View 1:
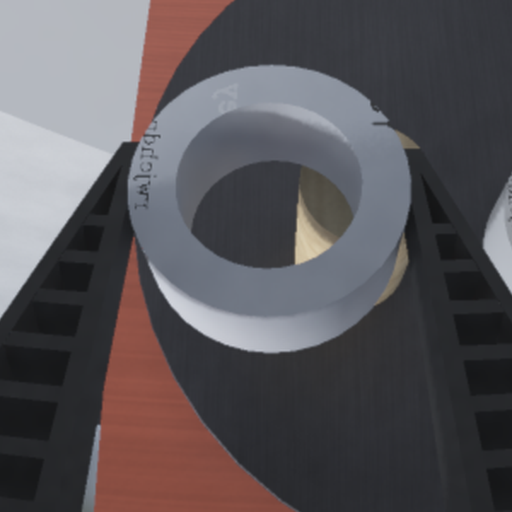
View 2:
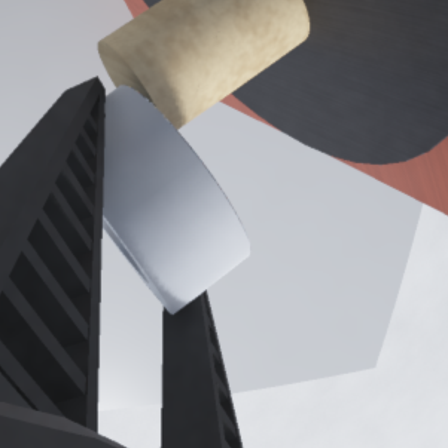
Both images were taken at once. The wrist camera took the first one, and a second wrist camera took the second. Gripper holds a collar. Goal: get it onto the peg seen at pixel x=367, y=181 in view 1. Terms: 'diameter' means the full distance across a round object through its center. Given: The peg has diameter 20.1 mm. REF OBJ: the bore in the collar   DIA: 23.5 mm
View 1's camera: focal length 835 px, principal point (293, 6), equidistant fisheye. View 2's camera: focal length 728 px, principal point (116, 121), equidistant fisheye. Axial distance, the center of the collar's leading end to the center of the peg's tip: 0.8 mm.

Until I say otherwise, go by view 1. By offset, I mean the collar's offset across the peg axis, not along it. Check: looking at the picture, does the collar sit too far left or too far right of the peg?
Too far left

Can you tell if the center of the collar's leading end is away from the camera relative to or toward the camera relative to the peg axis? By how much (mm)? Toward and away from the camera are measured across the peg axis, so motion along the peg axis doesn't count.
toward, 10.3 mm

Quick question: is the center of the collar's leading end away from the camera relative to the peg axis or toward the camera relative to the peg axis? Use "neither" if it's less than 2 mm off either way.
toward

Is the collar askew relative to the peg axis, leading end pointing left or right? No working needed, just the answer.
right

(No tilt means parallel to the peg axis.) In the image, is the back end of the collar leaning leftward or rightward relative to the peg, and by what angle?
Leftward, 2°
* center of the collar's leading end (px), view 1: (273, 232)
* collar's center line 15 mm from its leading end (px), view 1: (268, 185)
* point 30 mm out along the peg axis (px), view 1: (391, 68)
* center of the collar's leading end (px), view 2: (183, 171)
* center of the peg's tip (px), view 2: (131, 90)
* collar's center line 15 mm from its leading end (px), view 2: (112, 224)
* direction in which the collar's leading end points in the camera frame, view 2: [0.80, -0.58, 0.14]
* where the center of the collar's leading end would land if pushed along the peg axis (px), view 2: (187, 168)
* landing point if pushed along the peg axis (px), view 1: (273, 234)
